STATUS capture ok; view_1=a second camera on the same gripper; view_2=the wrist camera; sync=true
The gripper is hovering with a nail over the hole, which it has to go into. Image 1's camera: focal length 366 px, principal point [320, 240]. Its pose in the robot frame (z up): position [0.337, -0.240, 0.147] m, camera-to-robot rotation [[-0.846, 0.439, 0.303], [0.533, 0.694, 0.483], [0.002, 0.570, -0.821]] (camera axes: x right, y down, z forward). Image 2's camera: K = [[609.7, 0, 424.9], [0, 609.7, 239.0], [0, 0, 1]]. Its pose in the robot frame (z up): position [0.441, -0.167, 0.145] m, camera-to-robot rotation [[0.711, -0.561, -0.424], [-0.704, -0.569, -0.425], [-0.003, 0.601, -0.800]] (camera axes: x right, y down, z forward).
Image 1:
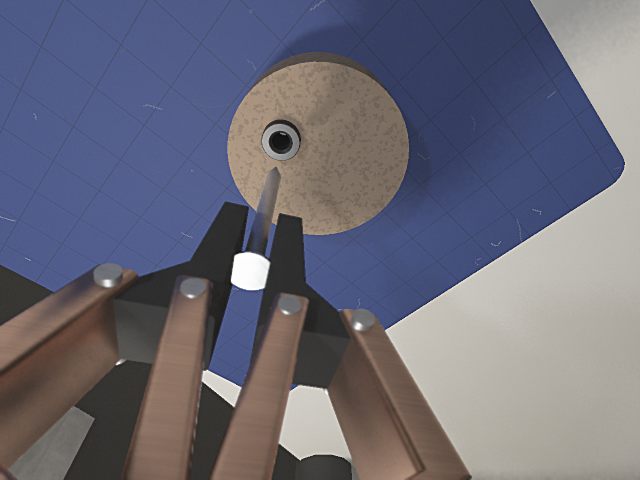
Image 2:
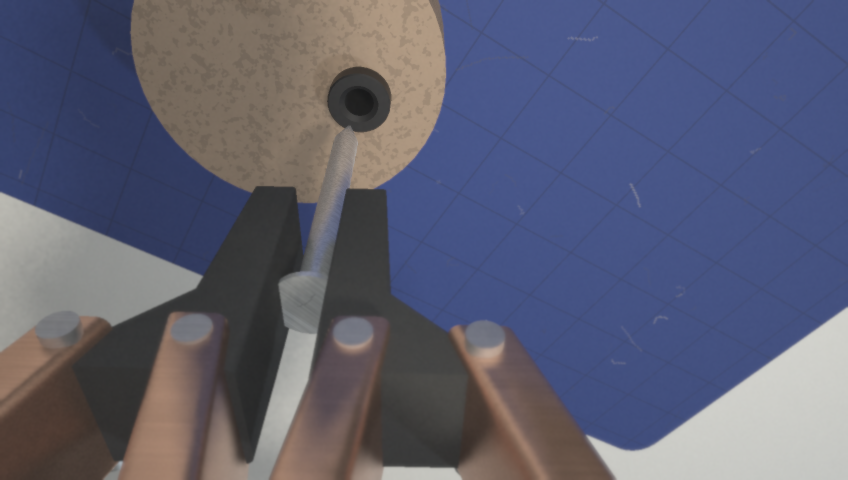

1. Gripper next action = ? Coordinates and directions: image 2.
Shift the nail 1.1 mm to the right and 2.8 mm away from the viewer. Then push it straight in.
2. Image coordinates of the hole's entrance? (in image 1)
[280, 142]
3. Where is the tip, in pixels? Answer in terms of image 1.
[275, 167]
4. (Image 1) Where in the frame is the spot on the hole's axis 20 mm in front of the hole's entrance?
[276, 161]
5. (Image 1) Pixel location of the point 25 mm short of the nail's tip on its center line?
[268, 199]
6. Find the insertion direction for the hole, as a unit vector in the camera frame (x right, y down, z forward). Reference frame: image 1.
[0.00, -0.57, 0.82]
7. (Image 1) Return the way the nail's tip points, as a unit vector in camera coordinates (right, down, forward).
[0.01, -0.58, 0.81]
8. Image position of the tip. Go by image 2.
[349, 126]
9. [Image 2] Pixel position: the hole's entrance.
[358, 104]
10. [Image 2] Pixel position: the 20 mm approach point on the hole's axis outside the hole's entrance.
[351, 140]
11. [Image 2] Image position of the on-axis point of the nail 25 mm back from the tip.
[337, 181]
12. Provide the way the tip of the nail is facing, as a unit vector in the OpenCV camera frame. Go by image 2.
[0.00, -0.59, 0.81]
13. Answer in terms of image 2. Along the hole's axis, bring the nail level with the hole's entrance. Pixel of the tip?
[356, 93]
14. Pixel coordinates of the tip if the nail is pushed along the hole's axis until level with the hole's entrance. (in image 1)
[280, 149]
